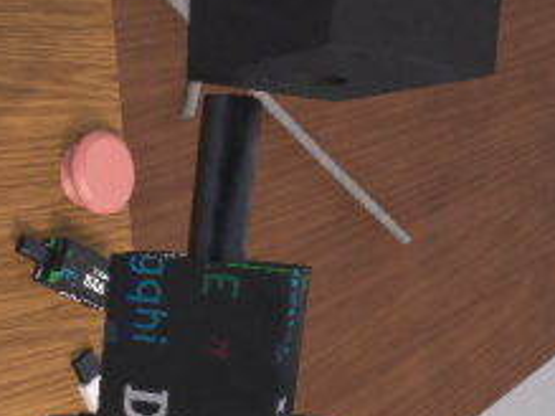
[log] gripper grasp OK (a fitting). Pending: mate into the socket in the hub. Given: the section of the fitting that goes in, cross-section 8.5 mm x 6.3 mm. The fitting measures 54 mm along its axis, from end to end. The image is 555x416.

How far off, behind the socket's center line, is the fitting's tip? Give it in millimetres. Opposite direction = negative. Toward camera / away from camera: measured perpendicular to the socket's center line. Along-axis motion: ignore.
-6.5
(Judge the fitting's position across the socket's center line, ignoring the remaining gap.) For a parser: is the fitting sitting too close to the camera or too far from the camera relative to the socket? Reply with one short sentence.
It is too close to the camera.
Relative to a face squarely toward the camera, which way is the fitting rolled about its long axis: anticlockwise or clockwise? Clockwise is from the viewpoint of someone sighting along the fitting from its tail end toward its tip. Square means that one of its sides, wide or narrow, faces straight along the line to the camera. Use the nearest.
Anticlockwise
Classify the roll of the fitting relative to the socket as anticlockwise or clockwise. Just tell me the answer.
Clockwise
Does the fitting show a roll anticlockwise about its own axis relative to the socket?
No
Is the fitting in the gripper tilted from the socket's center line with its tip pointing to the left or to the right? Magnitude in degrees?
4 degrees right
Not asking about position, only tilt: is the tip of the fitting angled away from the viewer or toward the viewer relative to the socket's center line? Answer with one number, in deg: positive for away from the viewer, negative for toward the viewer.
-2
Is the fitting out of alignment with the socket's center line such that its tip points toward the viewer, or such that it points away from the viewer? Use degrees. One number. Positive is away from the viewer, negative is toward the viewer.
-2
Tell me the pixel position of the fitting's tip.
(233, 99)
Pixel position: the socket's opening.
(306, 80)
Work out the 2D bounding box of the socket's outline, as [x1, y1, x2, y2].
[266, 73, 346, 87]
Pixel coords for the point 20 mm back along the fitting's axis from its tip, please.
(213, 281)
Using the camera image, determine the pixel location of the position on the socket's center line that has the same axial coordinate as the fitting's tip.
(304, 108)
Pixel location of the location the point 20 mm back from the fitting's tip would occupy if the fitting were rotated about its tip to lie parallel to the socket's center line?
(224, 282)
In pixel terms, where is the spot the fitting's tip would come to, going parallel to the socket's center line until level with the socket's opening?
(234, 69)
